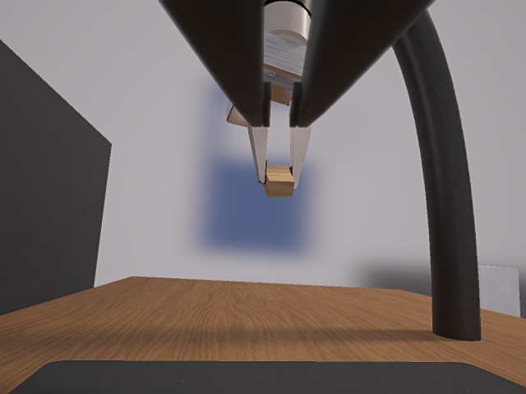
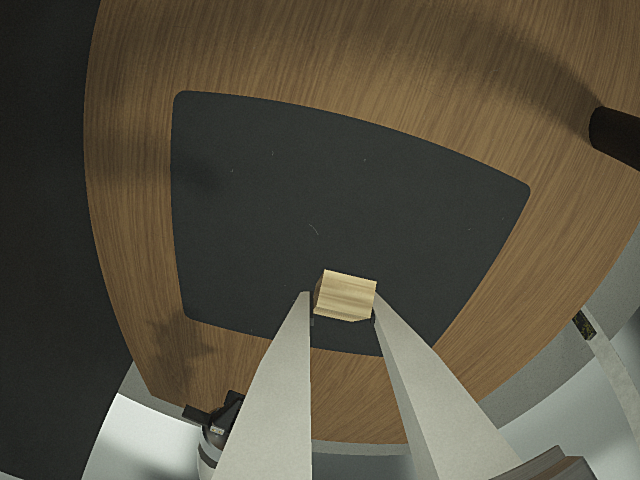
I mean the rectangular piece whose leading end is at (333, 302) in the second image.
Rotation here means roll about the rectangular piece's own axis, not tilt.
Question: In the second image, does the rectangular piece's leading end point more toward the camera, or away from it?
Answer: Away

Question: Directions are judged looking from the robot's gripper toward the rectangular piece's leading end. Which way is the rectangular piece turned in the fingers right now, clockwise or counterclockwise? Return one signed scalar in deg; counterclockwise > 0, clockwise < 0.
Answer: -13
